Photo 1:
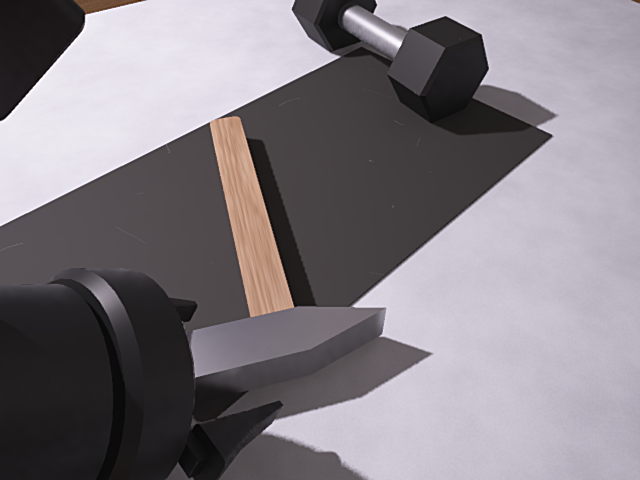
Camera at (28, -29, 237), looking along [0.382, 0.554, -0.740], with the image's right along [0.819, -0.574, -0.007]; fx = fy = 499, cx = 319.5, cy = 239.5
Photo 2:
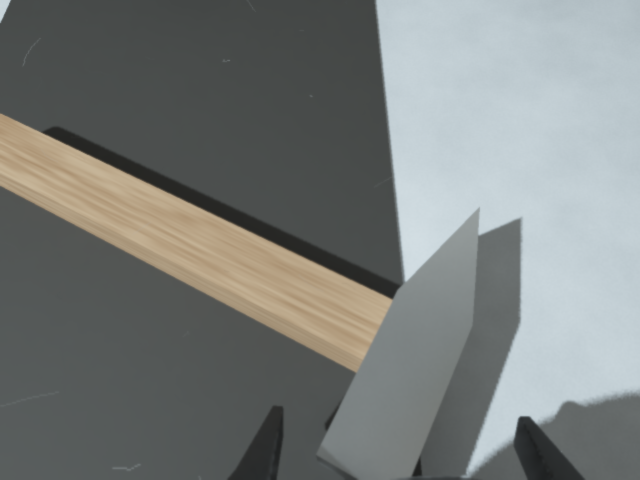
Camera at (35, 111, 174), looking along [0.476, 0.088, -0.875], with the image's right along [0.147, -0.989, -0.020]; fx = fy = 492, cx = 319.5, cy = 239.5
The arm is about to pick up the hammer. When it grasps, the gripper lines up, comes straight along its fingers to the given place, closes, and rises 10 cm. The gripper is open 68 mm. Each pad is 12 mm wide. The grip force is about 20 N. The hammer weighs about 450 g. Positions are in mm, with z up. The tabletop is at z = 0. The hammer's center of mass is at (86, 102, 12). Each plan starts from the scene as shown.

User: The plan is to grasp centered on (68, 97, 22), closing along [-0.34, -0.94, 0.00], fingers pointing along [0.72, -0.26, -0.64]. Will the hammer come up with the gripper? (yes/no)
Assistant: yes

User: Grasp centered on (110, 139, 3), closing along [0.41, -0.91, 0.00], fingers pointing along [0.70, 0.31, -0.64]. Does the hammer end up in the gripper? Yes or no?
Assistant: No

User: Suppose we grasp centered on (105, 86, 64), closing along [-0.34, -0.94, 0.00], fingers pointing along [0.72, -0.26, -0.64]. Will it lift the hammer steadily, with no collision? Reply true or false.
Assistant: false
